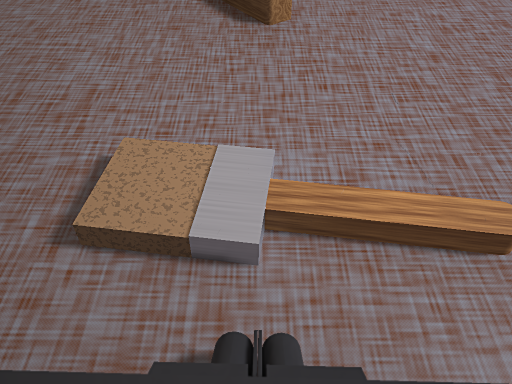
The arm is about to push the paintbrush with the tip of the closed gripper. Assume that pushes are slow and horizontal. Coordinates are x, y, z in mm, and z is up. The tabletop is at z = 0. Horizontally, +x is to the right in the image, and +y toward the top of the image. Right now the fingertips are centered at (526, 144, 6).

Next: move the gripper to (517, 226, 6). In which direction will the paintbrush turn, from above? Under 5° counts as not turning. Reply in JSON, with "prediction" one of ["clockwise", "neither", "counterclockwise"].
{"prediction": "clockwise"}
